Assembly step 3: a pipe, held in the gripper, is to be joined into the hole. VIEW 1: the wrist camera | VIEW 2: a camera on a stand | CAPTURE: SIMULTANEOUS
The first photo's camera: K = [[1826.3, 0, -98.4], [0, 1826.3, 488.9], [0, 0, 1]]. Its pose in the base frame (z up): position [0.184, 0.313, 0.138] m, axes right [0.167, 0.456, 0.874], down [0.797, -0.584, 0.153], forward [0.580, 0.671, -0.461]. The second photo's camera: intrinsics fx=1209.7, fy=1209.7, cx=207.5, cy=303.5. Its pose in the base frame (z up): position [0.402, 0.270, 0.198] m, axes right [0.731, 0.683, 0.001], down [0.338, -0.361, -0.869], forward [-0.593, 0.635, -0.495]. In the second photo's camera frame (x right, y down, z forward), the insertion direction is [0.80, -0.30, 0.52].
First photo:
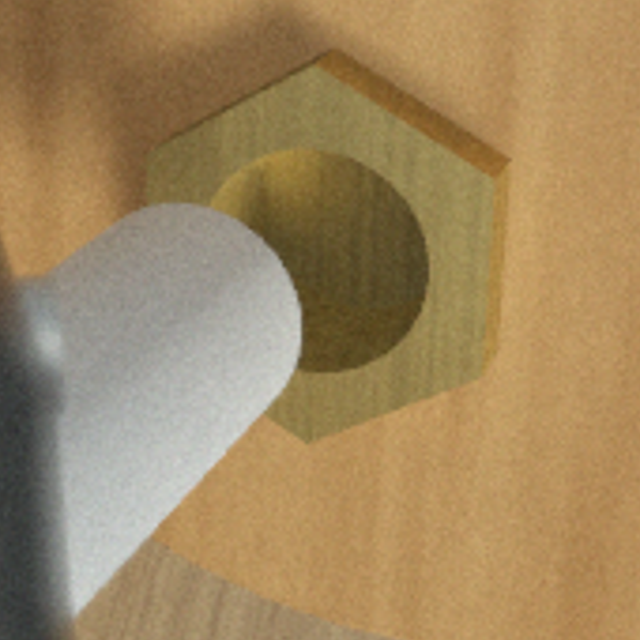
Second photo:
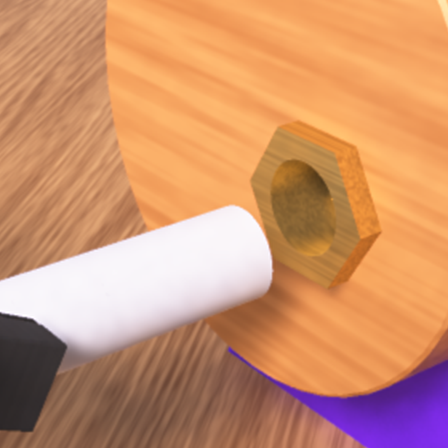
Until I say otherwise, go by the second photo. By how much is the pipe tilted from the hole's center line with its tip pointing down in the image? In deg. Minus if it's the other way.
0

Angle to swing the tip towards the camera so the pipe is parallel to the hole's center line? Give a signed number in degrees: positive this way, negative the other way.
-2

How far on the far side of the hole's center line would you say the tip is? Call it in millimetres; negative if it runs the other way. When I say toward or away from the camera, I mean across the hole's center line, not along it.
3.1

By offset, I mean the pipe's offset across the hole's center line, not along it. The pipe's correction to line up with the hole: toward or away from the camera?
Toward

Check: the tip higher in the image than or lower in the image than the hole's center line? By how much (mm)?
Lower, 4.5 mm

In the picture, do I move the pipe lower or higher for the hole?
Move it higher in the picture.
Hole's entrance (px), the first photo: (310, 263)
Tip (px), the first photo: (186, 317)
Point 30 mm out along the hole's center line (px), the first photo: (183, 403)
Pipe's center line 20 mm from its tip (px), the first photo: (80, 412)
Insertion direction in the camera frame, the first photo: [0.48, -0.43, 0.76]
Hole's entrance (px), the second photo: (302, 208)
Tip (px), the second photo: (242, 252)
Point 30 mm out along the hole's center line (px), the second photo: (181, 248)
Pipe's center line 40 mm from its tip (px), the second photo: (65, 315)
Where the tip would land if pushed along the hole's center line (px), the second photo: (300, 232)
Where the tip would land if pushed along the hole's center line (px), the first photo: (248, 255)
